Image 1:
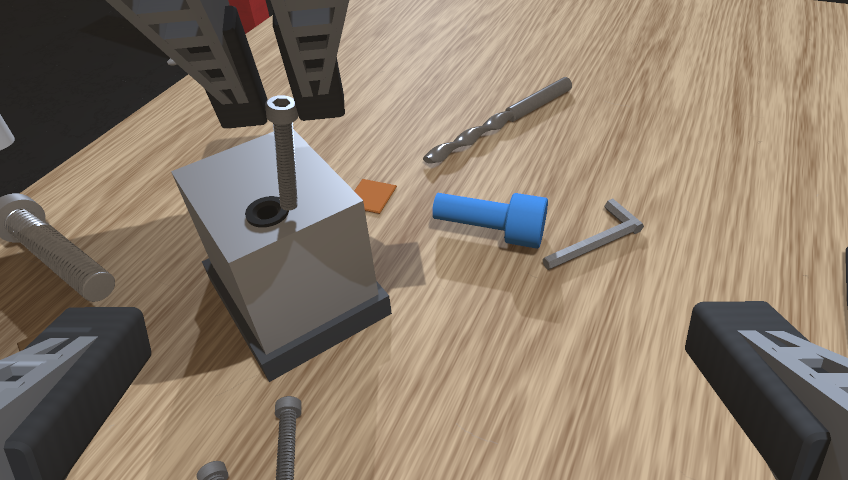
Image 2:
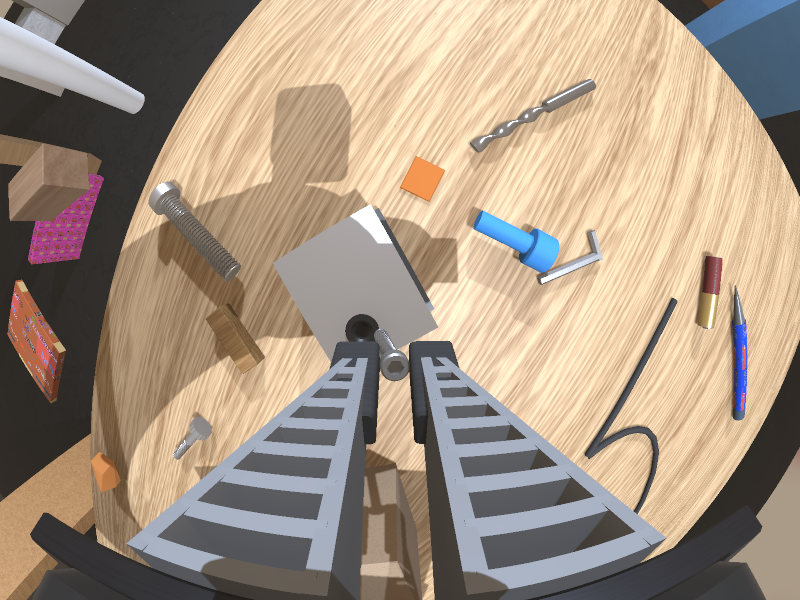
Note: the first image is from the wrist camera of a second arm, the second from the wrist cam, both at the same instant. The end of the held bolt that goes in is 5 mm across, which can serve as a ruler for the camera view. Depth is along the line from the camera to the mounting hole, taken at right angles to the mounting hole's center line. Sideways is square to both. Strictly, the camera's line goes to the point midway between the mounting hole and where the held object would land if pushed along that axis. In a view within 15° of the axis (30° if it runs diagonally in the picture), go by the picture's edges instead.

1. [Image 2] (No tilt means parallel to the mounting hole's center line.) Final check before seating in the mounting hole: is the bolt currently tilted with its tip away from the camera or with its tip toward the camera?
It is tilted with its tip 2° away from the camera.
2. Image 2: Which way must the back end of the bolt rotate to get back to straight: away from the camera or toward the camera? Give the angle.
Away from the camera, 2°
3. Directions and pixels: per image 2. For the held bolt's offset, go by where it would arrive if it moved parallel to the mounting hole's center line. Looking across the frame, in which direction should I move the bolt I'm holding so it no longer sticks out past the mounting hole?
To the left.
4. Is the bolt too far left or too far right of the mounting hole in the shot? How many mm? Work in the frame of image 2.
Right, 7 mm
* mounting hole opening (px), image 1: (266, 209)
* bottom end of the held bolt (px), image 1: (288, 205)
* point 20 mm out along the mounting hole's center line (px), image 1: (248, 152)
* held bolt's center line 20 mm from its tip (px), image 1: (284, 146)
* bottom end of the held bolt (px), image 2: (380, 335)
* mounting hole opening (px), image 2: (362, 331)
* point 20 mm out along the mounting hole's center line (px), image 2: (355, 348)
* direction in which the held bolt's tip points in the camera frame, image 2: [-0.16, -0.17, 0.97]
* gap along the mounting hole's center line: 2 mm
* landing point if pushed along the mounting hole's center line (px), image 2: (380, 334)
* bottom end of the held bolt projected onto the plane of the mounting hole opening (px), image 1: (290, 209)
